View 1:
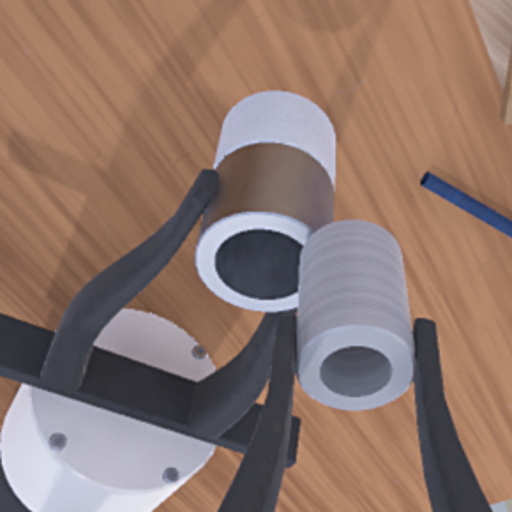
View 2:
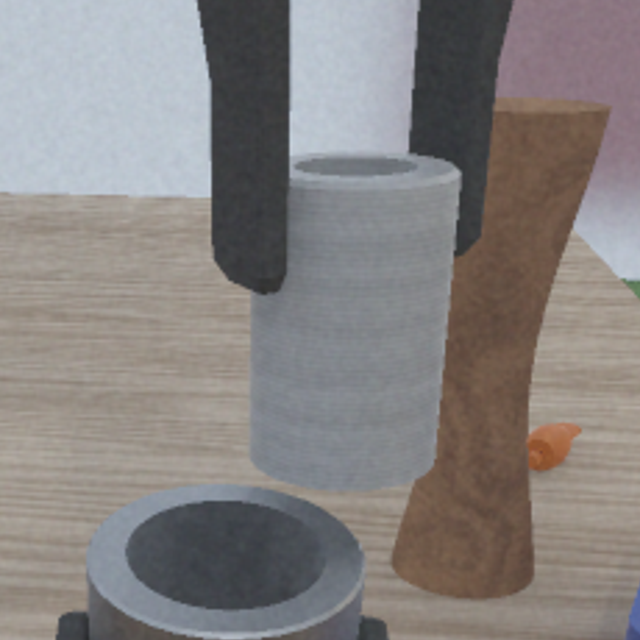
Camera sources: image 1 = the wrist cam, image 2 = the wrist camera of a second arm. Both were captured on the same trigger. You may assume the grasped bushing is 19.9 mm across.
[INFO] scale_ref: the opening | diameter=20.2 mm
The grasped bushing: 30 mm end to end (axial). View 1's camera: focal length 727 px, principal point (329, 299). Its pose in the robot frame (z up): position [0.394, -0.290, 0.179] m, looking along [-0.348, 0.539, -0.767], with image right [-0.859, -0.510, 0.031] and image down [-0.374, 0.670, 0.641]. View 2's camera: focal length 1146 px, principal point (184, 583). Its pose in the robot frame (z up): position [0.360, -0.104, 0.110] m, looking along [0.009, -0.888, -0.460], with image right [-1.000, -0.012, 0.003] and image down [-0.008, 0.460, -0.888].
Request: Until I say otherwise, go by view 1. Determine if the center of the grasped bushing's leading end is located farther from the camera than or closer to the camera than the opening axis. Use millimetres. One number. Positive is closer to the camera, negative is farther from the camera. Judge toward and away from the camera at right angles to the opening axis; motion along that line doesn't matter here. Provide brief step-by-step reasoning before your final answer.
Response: View 1: leading end at (351, 262), opening at (263, 266)
View 2: leading end at (340, 454), opening at (225, 551)
Let g be the gap along the axis, d the offset away from view 1's camera, and s the offset to the right in view 1
s ≈ 17.3 mm
In view 1 it looks -2.8 mm out along the axis: 0.7 g + 0.71 d - 0.06 s = -2.8
In view 2 it looks 11.0 mm out along the axis: 0.84 g - 0.48 d + 0.26 s = 11.0
Solving: g = 4.0 mm, d = -6.5 mm
=> 6.5
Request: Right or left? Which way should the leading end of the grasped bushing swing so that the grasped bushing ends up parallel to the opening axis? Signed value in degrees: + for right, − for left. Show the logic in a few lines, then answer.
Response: Leading end at (351, 262)
20 mm back along its center line: (354, 332)
If it were straight, that would be at (350, 340)
The difference has a component of 2.1 px right
At about 5.71 px/mm, that's 2.1 / 5.71 = 0.4 mm
Its tail end leans asin(0.4 / 20) = 1° that way, so its leading end points left
=> 1
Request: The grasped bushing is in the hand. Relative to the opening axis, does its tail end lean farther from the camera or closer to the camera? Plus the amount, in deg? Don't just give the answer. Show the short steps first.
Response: Leading end at (351, 262)
20 mm back along its center line: (354, 332)
If it were straight, that would be at (350, 340)
The difference has a component of 8.3 px closer to the camera
At about 3.75 px/mm, that's 8.3 / 3.75 = 2.2 mm
Its tail end leans asin(2.2 / 20) = 6° that way, so its leading end points farther from the camera
=> 6 degrees closer
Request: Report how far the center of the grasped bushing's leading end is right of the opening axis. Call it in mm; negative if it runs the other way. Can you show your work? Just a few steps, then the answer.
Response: Leading end at (351, 262), opening at (263, 266)
Gap along the axis ≈ 4.0 mm
Pushed straight in, it lands at (351, 248)
Its miss has a component of 86.1 px right
Scale that way ≈ 4.97 px/mm
Offset = 86.1 / 4.97 = 17.3 mm
=> 17.3
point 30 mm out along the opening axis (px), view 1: (249, 384)
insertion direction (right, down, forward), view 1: [0.02, -0.72, 0.69]
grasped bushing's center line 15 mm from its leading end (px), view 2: (347, 316)
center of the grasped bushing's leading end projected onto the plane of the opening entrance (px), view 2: (337, 486)
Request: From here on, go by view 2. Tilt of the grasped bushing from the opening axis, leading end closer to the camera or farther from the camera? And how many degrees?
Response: 6 degrees closer
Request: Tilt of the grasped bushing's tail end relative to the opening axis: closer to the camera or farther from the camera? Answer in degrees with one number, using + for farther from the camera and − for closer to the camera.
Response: 6
